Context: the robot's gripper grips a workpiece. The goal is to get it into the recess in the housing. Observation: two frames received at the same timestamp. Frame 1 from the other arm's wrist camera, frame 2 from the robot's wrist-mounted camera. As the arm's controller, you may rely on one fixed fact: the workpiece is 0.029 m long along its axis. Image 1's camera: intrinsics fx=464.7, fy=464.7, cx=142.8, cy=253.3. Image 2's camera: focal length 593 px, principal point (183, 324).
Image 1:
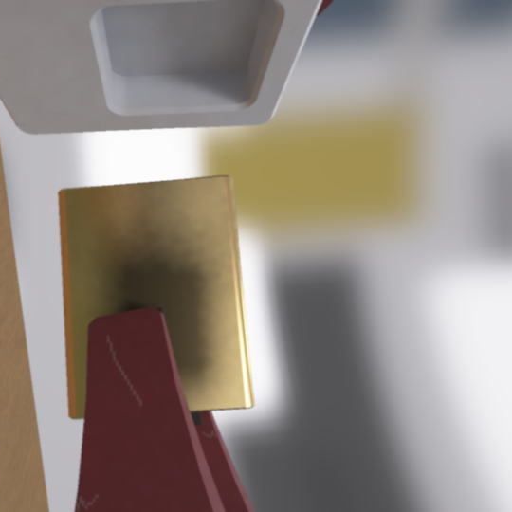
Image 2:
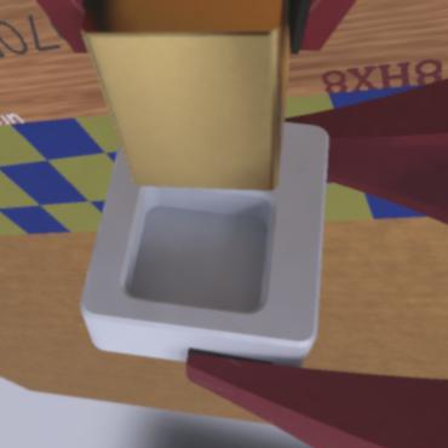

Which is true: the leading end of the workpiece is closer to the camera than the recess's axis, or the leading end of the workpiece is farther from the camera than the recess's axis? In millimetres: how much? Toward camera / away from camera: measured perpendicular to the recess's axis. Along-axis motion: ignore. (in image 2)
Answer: 6.5 mm farther
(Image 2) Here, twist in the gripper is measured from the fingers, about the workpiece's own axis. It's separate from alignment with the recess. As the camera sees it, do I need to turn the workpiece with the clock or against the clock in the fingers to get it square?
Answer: against
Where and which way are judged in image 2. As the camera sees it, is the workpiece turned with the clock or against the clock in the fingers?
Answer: with
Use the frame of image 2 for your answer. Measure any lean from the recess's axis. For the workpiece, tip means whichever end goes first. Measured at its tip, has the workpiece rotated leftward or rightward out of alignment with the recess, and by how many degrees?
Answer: Rightward, 7°
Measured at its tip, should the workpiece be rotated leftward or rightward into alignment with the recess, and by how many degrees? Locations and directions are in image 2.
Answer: Leftward, 7°
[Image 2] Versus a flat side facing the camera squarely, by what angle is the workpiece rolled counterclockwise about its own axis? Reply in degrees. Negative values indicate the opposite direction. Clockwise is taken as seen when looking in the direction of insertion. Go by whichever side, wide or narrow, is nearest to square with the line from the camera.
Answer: -13
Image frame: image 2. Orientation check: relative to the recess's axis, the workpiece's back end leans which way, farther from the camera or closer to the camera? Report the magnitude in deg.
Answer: 2° closer
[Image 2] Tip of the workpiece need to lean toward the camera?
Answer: Yes
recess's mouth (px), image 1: (183, 67)
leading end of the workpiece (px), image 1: (147, 202)
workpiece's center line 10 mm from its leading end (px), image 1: (152, 267)
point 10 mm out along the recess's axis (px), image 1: (186, 121)
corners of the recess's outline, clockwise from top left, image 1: (93, 11), (283, 1), (249, 107), (113, 113)
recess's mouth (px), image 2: (200, 242)
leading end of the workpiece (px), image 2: (211, 130)
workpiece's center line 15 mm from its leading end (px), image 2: (202, 56)
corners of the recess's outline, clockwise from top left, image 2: (145, 180), (273, 195), (261, 312), (121, 293)
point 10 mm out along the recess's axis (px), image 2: (202, 212)
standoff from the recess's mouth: 23.8 mm
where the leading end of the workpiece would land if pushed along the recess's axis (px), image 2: (207, 215)
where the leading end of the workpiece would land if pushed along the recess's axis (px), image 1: (144, 67)
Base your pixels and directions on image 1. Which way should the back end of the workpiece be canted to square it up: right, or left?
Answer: It should be canted left.
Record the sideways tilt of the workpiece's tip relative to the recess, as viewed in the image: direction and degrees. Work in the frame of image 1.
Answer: Left, 2°
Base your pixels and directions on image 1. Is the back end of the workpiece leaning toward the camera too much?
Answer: No
